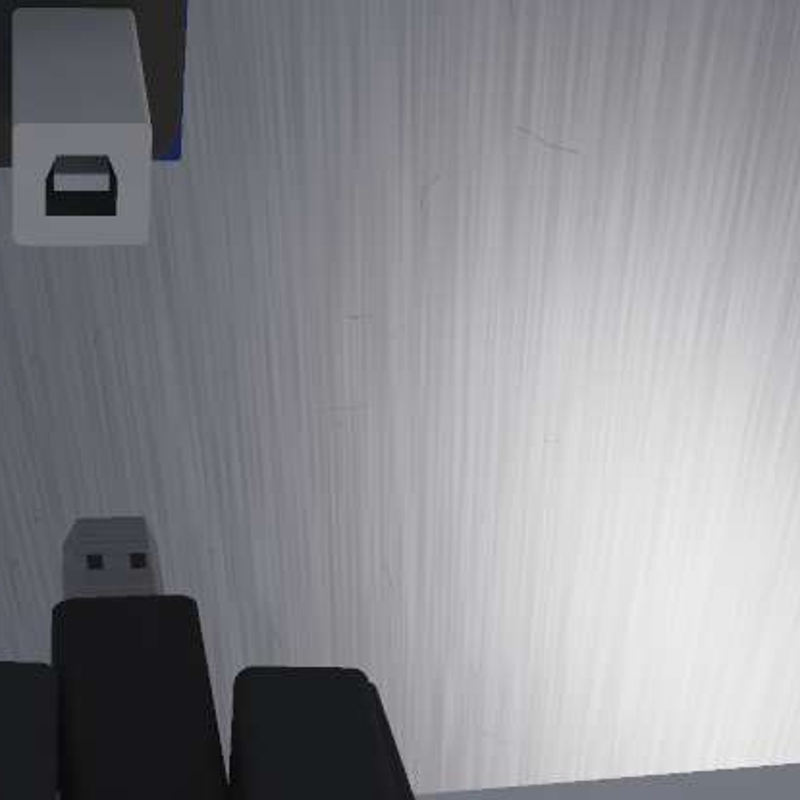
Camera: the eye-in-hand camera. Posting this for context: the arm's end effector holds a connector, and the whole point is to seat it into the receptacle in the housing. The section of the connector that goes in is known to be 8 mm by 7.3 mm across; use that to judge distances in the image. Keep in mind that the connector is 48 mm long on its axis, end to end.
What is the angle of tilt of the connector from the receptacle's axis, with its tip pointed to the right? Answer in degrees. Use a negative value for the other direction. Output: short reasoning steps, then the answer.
Tip at [109, 547]
20 mm back along its center line: [131, 722]
If it were straight, that would be at [120, 696]
The difference has a component of 9.4 px to the right
At about 13.07 px/mm, that's 9.4 / 13.07 = 0.7 mm
Its rear end leans asin(0.7 / 20) = 2° that way, so its tip points to the left
=> -2

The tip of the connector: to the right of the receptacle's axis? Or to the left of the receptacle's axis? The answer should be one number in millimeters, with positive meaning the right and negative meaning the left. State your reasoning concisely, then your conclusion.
Tip at [109, 547], receptacle at [81, 185]
Gap along the axis ≈ 74.4 mm
Pushed straight in, it lands at [82, 186]
Its miss has a component of 1.2 px to the right
Scale that way ≈ 8.57 px/mm
Offset = 1.2 / 8.57 = 0.1 mm
=> +0.1

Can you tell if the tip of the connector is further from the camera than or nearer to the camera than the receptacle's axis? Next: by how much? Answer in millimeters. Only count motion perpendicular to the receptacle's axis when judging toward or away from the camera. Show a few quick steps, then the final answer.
Tip at [109, 547], receptacle at [81, 185]
Gap along the axis ≈ 74.4 mm
Pushed straight in, it lands at [82, 186]
Its miss has a component of 0.6 px further from the camera
Scale that way ≈ 7.91 px/mm
Offset = 0.6 / 7.91 = 0.1 mm
=> 0.1 mm further

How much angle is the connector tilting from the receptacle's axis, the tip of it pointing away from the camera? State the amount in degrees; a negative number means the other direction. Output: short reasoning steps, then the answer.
If it were straight, the connector would be seen about 35° from end-on
It's seen about 43° from end-on
Its rear end leans 43 - 35 = 8° further from the camera, so its tip points nearer to the camera
=> -8
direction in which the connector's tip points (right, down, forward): [-0.07, -0.65, 0.76]
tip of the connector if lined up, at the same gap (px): [107, 546]
